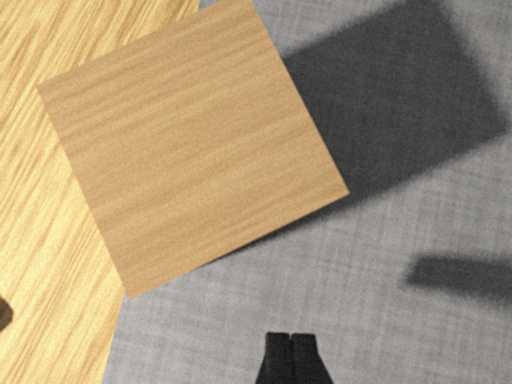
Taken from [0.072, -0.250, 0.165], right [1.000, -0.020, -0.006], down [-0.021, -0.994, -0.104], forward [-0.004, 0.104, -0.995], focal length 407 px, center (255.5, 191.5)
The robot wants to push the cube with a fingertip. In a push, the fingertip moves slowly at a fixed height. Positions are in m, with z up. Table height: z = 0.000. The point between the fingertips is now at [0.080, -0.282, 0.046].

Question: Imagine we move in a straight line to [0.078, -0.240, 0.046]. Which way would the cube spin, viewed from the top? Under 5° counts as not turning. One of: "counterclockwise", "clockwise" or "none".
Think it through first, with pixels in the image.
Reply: The push goes from [289, 347] to [279, 199].
In the image, it goes mostly up.
The center of mass is at [205, 160]. Projected to the push's height, it's at [198, 151].
The push's line passes right of the center of mass.
Pushing up, right of the center of mass, turns it counterclockwise.
Answer: counterclockwise

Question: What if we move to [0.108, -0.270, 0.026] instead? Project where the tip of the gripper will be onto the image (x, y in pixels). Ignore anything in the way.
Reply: [368, 293]

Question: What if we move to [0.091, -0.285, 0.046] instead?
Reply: [327, 355]
